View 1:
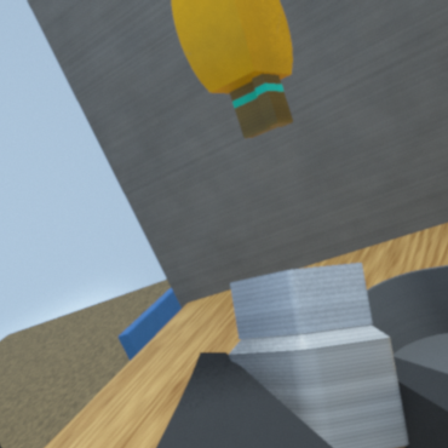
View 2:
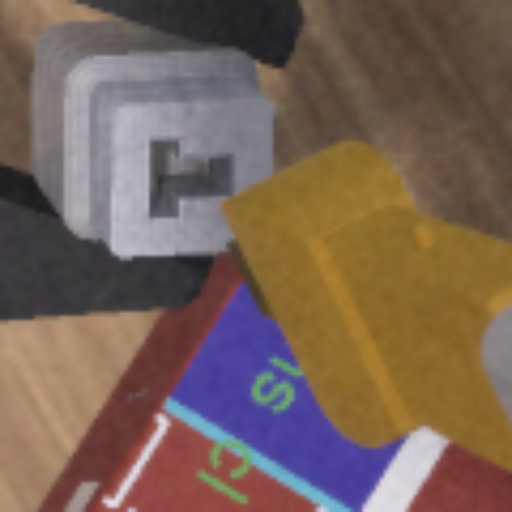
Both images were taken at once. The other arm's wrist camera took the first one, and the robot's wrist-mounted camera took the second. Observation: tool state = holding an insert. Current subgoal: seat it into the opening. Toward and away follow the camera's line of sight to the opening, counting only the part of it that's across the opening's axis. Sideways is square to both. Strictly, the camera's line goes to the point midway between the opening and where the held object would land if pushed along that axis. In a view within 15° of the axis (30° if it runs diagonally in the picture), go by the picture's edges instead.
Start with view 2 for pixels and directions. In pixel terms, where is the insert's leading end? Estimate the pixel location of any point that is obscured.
(279, 259)
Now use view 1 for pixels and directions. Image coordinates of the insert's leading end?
(266, 130)
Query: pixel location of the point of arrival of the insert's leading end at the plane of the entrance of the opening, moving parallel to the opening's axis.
(290, 273)
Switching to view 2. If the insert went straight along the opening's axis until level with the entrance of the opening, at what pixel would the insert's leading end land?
(201, 180)
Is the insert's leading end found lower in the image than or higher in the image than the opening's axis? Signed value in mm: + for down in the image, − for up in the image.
0
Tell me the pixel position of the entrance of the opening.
(191, 178)
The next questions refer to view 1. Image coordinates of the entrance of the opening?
(293, 273)
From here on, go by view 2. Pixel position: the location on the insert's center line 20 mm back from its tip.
(385, 305)
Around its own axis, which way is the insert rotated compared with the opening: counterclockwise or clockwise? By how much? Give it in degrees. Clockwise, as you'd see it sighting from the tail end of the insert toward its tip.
25 degrees counterclockwise
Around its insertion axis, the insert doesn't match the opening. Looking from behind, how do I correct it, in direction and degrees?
Clockwise by 25°
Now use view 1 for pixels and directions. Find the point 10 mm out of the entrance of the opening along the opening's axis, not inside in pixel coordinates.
(280, 197)
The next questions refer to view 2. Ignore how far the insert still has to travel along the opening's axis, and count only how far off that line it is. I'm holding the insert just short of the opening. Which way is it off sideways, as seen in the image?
Right.
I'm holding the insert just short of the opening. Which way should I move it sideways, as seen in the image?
Left.
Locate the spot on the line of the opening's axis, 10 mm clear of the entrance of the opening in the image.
(229, 217)
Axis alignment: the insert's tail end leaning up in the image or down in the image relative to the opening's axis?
Up
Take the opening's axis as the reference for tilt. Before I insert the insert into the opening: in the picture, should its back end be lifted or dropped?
Dropped
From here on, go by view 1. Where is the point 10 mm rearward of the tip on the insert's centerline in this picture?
(243, 59)
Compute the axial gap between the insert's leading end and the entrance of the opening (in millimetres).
19
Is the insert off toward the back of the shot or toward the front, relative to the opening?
Toward the back
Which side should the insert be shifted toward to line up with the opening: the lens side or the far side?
the lens side
